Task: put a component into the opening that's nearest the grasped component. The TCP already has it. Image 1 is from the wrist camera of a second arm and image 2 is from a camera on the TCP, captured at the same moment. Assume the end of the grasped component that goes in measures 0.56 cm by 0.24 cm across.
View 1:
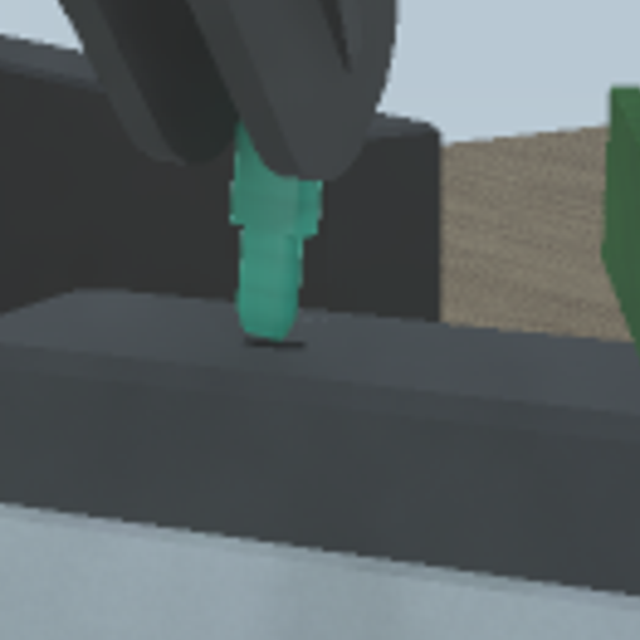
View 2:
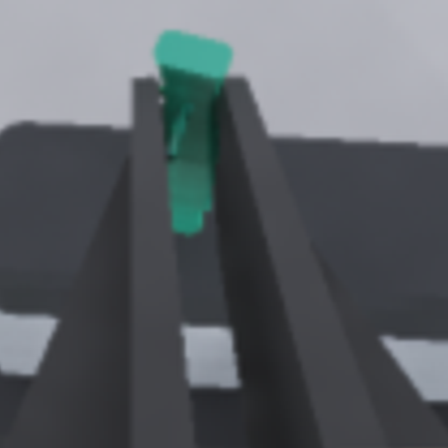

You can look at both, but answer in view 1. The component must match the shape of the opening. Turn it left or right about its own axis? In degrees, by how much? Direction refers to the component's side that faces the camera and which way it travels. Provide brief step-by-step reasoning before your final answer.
Across its tip, its midline runs from (247, 330) to (282, 338)
Matched to the opening, that would run from (244, 330) to (284, 338)
So it's rolled about 10° left
Answer: Right, 10 degrees
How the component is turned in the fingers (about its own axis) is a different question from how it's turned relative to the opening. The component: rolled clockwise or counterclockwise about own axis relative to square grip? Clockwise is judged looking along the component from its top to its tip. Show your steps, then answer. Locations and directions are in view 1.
Across its tip, its midline runs from (247, 330) to (282, 338)
Square in the fingers, that would run from (243, 330) to (286, 337)
So it's rolled about 17° clockwise
Answer: Clockwise
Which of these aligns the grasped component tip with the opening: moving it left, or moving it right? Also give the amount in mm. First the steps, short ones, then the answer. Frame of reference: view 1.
Tip at (264, 334), opening at (275, 344)
Gap along the axis ≈ 1.2 mm
Pushed straight in, it lands at (265, 348)
Its miss has a component of 10.4 px left
Scale that way ≈ 12.32 px/mm
Offset = 10.4 / 12.32 = 0.8 mm
Answer: Right, 0.8 mm
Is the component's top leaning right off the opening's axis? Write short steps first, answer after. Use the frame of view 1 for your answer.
Tip at (264, 334)
10 mm back along its center line: (274, 212)
If it were straight, that would be at (262, 212)
The difference has a component of 12.7 px right
At about 12.47 px/mm, that's 12.7 / 12.47 = 1.0 mm
Its top leans asin(1.0 / 10) = 6° that way, so its tip points left
Answer: Yes
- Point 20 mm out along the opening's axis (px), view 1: (270, 100)
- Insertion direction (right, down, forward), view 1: [0.02, 0.98, 0.20]
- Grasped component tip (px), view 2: (181, 227)
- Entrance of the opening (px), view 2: (182, 218)
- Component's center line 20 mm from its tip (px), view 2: (186, 153)
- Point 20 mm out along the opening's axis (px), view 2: (174, 153)
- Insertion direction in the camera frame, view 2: [0.01, 0.53, 0.85]
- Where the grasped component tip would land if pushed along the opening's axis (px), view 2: (181, 230)
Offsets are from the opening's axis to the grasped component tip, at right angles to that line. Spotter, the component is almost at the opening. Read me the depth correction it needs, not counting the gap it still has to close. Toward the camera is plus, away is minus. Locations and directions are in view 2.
-1.9 mm
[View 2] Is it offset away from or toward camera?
Toward
